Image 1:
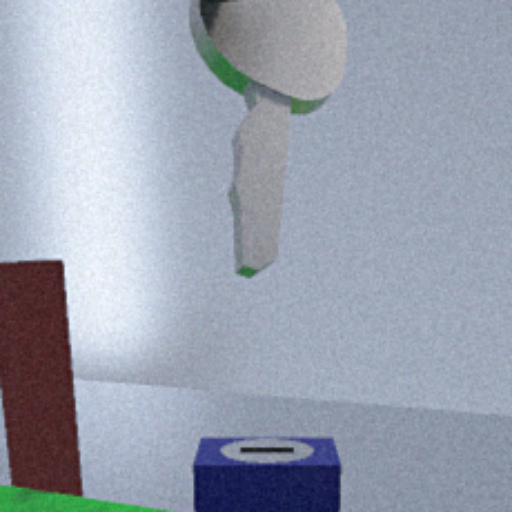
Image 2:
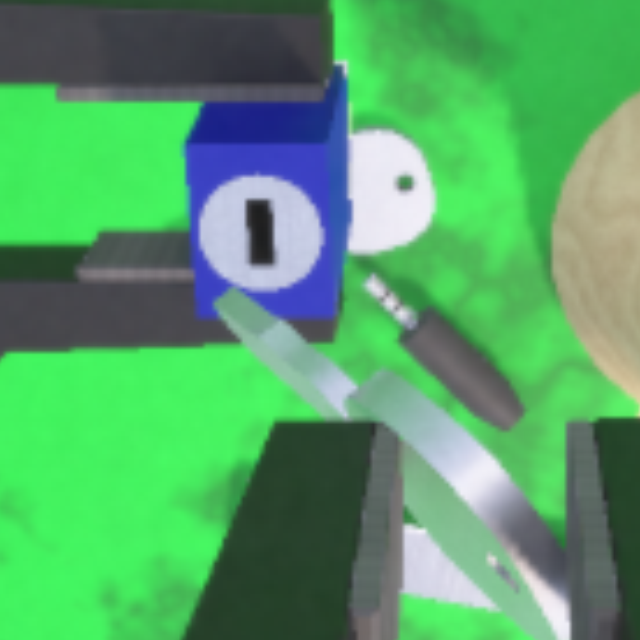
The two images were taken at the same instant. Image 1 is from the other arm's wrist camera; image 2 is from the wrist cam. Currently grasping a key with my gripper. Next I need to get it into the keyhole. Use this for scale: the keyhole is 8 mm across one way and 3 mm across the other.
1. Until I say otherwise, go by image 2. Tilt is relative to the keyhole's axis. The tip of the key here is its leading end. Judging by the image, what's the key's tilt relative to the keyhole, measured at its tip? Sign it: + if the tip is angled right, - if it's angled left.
-34°
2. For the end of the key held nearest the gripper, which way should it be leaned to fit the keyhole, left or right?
left
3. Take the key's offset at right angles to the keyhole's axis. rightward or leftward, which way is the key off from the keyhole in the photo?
leftward
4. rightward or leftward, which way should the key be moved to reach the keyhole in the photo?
rightward
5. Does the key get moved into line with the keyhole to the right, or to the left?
right
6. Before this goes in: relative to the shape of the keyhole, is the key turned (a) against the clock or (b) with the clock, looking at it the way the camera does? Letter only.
a
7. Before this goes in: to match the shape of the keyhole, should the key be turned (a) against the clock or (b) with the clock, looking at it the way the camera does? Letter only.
b
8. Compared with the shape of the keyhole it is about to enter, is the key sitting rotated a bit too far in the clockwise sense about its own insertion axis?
No
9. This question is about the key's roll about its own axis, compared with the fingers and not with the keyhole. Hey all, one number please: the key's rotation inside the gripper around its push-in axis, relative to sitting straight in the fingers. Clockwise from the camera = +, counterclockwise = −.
-25°
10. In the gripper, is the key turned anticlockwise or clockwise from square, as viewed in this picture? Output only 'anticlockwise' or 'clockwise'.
anticlockwise
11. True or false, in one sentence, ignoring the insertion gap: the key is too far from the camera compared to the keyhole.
False, it is not too far from the camera.
